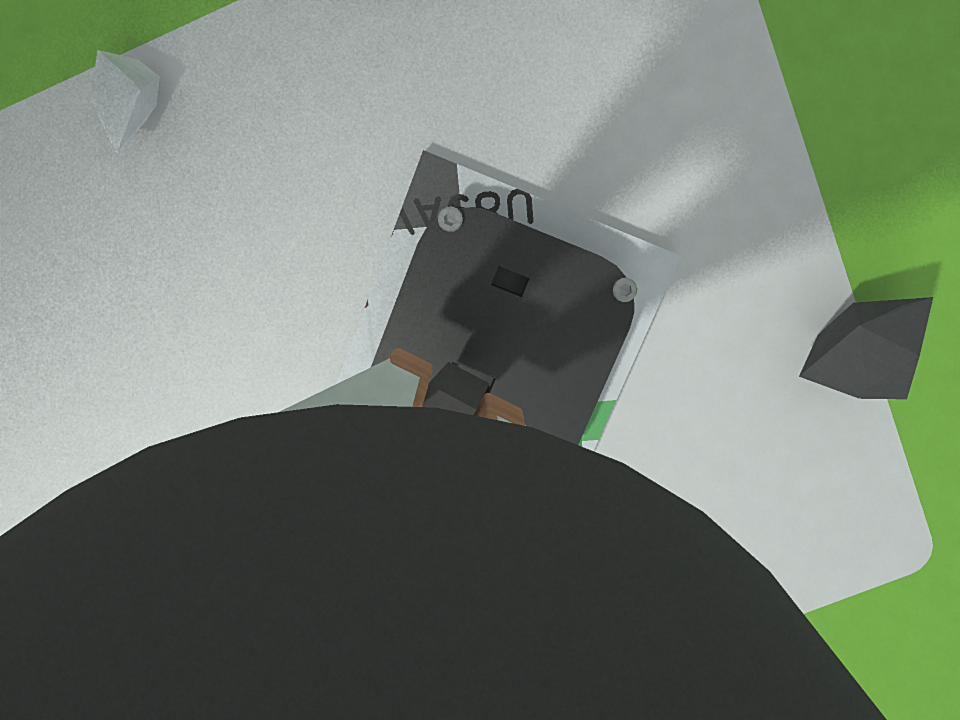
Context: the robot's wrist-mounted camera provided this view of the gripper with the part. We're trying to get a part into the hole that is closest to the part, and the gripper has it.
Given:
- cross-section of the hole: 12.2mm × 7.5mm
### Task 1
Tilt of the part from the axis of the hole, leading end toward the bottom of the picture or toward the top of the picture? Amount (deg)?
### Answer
3° down
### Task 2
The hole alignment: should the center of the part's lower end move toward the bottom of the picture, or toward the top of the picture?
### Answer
Down
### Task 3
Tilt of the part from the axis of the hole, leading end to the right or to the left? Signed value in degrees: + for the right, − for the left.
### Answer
6
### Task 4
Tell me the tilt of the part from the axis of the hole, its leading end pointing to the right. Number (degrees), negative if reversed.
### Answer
6
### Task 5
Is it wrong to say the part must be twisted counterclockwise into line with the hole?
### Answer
No
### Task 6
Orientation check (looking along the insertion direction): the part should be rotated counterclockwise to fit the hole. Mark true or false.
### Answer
True
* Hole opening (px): [468, 383]
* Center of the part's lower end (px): [462, 384]
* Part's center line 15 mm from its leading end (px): [454, 396]
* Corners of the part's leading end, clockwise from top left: [448, 361], [489, 383], [477, 407], [436, 385]
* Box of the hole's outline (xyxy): [441, 361, 495, 404]
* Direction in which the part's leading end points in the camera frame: [0.11, -0.16, 0.98]
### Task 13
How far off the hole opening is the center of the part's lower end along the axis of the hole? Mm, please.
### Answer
Unclear from nearly end-on: probably 0 to 14 mm. A side view would settle it.
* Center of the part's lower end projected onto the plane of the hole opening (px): [463, 374]
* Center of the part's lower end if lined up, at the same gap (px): [468, 393]
